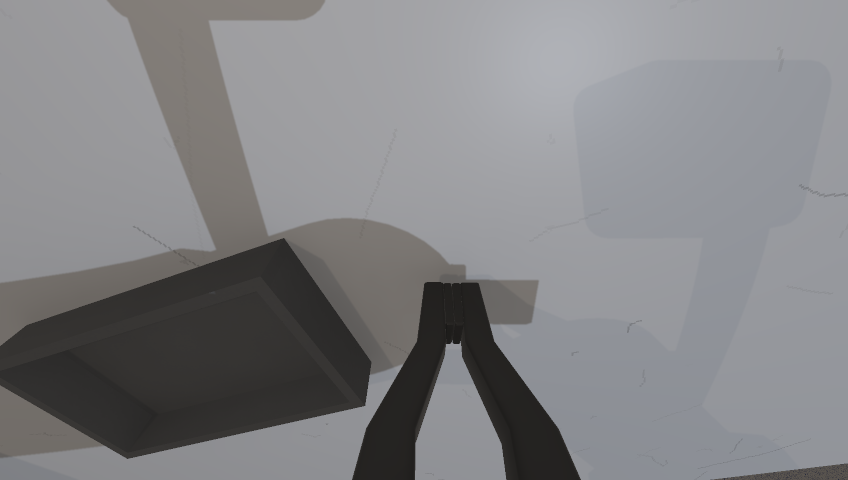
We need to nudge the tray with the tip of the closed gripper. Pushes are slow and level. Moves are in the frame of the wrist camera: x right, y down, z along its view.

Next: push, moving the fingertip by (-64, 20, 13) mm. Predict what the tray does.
It slides along with almost no turn.

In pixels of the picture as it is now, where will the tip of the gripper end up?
(266, 345)

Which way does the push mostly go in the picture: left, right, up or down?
left

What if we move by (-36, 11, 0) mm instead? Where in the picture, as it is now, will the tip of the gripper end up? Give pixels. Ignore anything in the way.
(336, 327)

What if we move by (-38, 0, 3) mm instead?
(331, 292)

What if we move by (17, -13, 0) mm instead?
(503, 251)

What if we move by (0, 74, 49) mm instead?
(442, 438)
